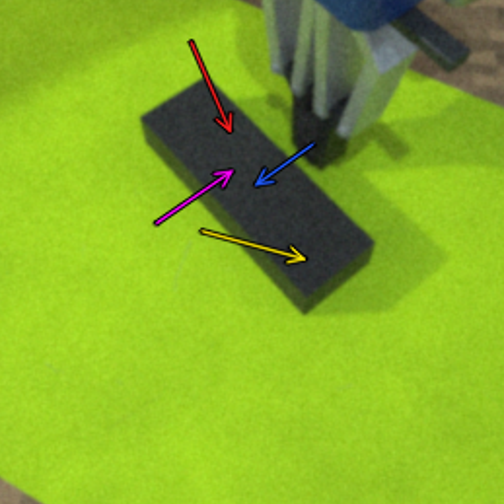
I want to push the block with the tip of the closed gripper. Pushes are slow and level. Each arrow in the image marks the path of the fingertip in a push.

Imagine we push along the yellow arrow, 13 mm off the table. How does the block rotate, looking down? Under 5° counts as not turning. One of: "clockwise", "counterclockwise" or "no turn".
counterclockwise

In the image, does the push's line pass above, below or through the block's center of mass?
Below it

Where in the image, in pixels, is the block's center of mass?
[252, 188]

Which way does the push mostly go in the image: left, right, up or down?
right

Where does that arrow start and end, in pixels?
From [202, 231] to [304, 258]
